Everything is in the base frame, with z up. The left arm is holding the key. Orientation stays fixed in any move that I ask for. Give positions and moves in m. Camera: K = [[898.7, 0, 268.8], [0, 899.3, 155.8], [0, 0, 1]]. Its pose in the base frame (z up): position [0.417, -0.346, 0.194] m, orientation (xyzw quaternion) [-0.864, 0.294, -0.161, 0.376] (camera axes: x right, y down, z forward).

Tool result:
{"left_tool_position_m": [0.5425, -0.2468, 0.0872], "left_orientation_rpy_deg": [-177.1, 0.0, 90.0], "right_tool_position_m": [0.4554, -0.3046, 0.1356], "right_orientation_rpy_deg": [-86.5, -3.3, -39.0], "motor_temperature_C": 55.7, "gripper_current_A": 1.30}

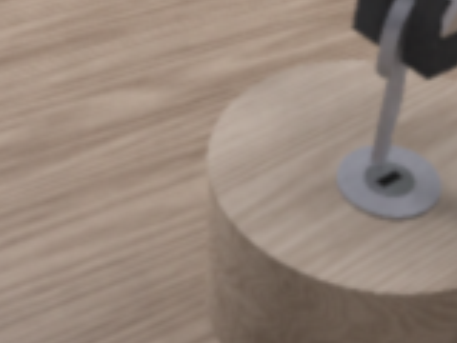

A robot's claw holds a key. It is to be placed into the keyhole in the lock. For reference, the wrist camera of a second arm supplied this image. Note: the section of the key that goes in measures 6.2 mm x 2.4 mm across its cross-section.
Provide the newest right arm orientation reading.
[-86.5, -3.3, -39.0]
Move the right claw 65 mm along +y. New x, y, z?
[0.4554, -0.2396, 0.1356]
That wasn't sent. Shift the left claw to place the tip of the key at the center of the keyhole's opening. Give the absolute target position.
[0.5426, -0.2506, 0.0852]
